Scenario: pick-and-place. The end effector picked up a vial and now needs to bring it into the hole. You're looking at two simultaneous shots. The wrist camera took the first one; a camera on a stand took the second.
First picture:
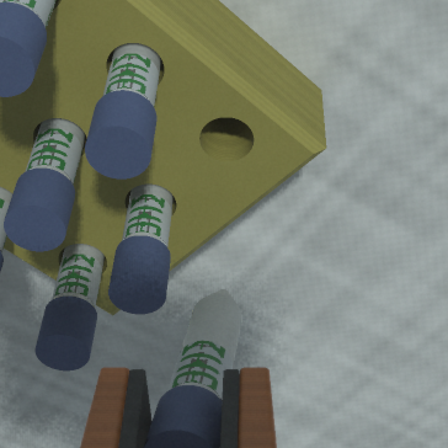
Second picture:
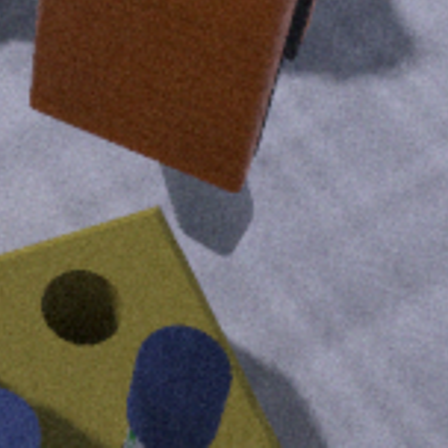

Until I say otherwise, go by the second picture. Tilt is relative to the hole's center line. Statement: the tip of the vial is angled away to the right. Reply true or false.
true
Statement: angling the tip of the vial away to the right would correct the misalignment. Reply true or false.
false
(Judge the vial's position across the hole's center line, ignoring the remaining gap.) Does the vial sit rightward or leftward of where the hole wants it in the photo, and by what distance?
Rightward, 14.8 mm
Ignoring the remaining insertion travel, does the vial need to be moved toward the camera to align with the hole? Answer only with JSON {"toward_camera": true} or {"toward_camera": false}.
{"toward_camera": false}
